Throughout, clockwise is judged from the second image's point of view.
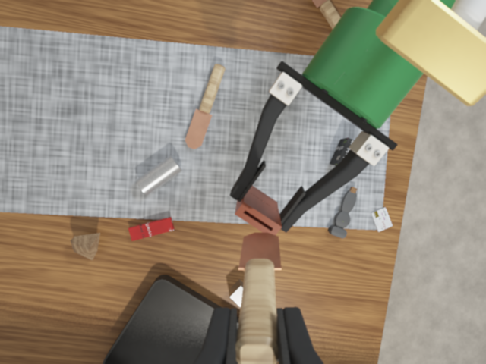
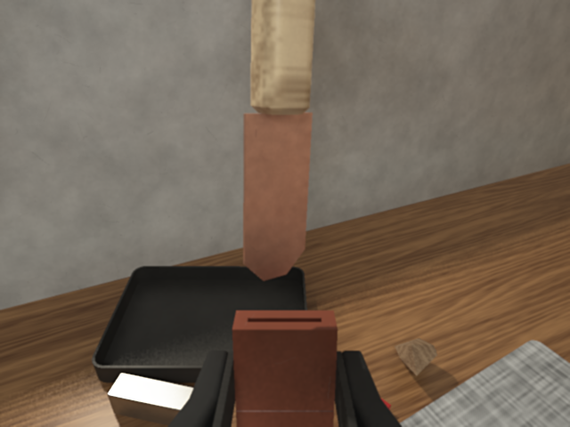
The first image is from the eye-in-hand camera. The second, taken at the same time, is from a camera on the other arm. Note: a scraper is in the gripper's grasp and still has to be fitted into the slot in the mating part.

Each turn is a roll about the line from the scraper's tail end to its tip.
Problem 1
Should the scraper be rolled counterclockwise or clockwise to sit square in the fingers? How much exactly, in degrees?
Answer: 0°
